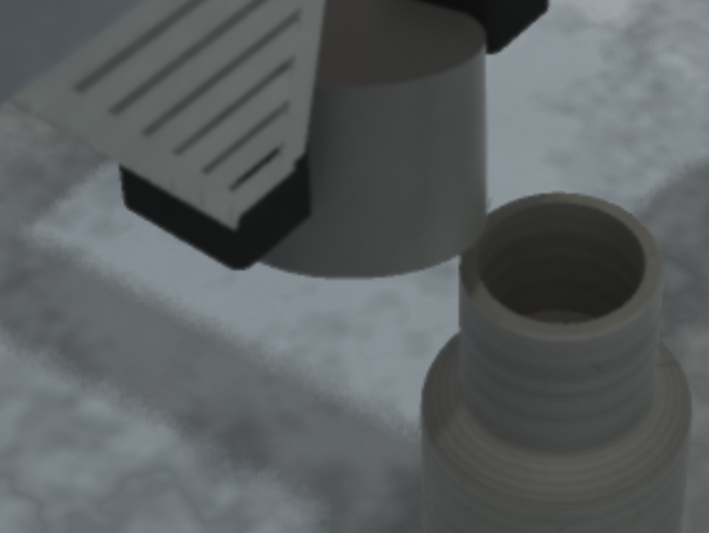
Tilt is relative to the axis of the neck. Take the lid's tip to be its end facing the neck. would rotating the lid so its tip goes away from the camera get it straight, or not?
yes
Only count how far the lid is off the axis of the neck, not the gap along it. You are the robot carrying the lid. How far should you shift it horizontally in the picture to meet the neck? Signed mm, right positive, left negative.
+20.1 mm
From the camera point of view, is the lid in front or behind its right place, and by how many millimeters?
In front, 0.8 mm
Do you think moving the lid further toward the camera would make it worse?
Yes
